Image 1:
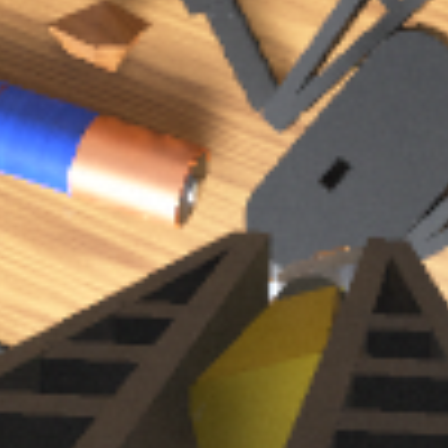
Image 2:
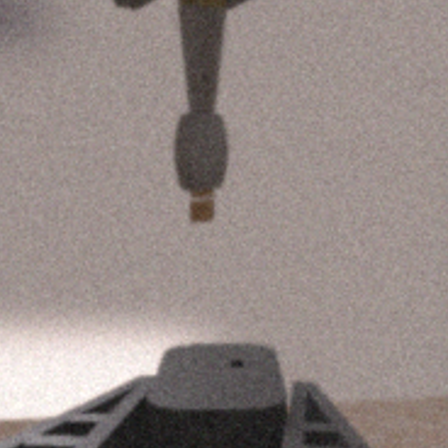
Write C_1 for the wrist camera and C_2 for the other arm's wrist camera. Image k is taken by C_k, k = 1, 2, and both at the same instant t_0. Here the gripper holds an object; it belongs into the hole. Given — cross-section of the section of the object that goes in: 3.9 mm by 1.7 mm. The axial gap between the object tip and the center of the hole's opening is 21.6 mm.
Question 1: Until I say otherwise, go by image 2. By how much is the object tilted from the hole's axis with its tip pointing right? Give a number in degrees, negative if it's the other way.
0
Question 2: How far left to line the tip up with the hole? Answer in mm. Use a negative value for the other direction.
-6
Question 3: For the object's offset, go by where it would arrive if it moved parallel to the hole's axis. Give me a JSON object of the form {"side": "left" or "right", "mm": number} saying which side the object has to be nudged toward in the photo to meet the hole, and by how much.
{"side": "right", "mm": 6}
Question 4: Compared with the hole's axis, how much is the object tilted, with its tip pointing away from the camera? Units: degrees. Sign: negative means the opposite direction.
5
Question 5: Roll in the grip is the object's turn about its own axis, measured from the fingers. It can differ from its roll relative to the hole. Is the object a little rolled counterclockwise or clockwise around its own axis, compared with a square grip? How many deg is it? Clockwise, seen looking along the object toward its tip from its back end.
Can't tell exactly from this view: somewhere between 6 deg clockwise and 29 deg counterclockwise. A closer look or another angle would help.
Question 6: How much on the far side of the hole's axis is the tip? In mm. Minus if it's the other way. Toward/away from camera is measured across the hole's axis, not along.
3
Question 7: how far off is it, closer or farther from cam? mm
farther, 3 mm
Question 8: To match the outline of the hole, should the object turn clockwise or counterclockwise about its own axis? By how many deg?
Unclear from this view: somewhere between 26 deg counterclockwise and 61 deg counterclockwise. A closer look or another angle would help.
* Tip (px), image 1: (333, 257)
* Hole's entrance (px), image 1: (335, 174)
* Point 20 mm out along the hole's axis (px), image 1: (313, 204)
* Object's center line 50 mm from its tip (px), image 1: (288, 369)
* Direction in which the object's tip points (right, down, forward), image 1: [-0.06, 0.00, 1.00]
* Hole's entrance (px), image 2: (237, 364)
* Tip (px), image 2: (201, 221)
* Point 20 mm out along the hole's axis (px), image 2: (238, 234)
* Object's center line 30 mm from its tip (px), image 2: (202, 13)
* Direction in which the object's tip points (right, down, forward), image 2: [-0.04, 0.97, 0.22]
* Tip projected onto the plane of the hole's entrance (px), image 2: (201, 359)
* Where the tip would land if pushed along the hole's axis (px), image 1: (354, 218)
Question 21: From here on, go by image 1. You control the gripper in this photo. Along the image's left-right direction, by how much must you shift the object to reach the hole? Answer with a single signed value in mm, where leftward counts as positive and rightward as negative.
+2 mm
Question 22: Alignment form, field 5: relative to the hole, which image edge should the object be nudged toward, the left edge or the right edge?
Left edge
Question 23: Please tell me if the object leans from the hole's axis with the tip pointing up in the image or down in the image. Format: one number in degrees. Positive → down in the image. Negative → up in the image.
4
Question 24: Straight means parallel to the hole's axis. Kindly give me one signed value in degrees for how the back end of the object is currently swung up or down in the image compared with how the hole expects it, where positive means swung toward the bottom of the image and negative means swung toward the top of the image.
-4°
